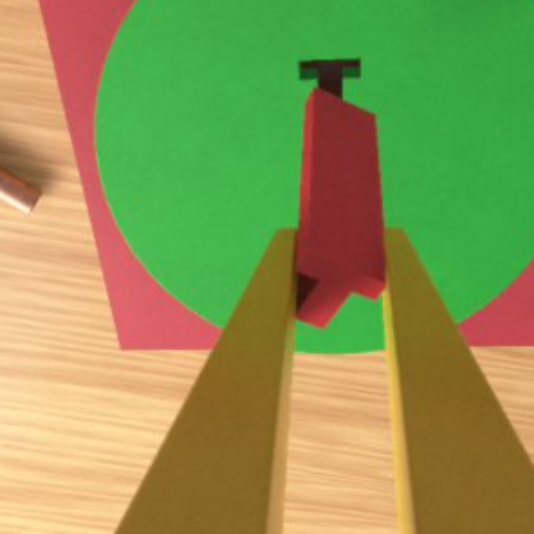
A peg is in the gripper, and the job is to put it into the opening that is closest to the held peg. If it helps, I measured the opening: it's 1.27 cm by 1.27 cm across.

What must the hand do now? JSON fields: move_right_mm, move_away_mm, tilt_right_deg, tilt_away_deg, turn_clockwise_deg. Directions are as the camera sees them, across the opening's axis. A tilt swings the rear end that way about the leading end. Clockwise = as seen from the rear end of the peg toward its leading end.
{"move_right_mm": 0.0, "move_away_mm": -0.1, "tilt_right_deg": -1, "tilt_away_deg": -11, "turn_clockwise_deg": -29}
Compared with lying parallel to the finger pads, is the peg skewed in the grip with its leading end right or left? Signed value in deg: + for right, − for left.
-0.2
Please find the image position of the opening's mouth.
x=330, y=90
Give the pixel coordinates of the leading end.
x=328, y=127
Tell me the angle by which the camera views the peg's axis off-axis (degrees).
32.3°
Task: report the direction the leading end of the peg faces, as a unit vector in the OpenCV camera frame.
[0.04, -0.71, 0.70]
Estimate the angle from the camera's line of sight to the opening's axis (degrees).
18.3°
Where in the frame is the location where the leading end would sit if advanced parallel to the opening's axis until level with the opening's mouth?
x=330, y=91
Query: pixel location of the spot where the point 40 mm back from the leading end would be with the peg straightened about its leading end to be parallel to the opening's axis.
x=325, y=234
